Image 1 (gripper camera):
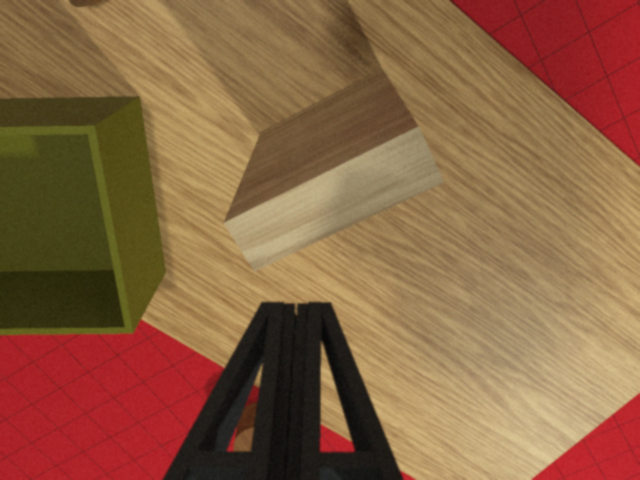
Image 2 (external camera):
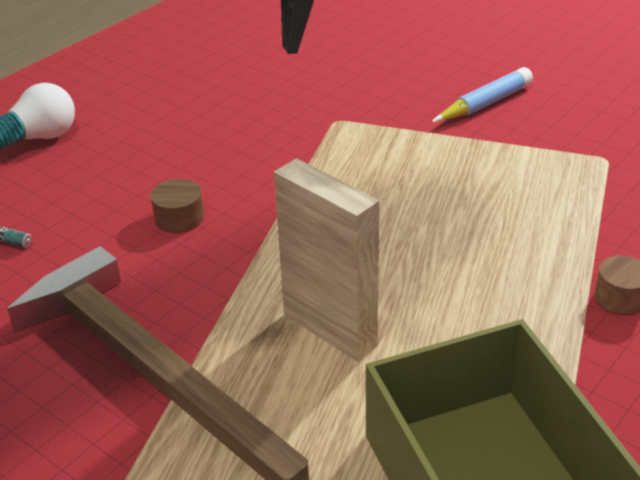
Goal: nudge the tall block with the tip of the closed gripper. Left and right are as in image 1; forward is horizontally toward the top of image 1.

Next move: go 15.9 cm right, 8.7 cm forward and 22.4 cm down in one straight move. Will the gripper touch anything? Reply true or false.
true
